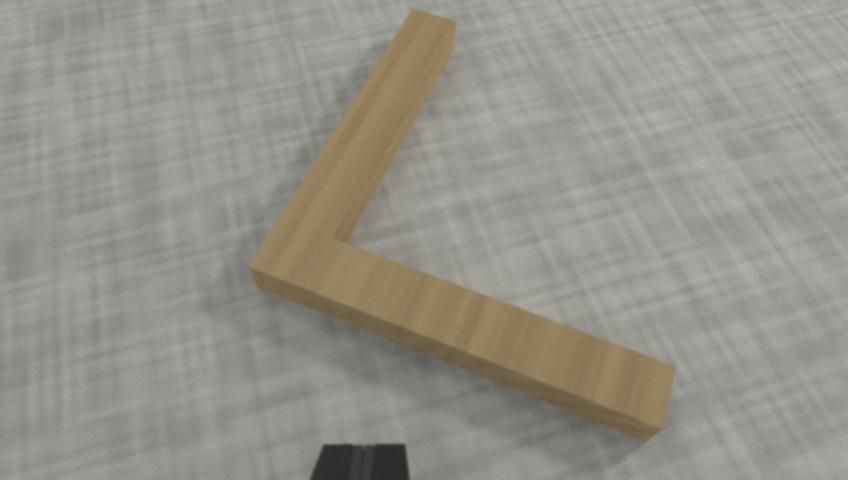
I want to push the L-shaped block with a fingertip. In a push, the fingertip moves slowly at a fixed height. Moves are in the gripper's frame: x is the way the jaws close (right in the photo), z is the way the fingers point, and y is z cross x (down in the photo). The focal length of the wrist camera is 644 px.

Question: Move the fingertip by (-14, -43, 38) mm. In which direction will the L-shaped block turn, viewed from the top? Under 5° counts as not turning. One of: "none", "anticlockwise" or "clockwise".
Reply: clockwise

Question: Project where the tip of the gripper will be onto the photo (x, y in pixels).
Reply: (322, 258)

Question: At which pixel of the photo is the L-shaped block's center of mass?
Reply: (414, 221)

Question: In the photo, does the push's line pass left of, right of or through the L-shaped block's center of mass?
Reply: Left of it
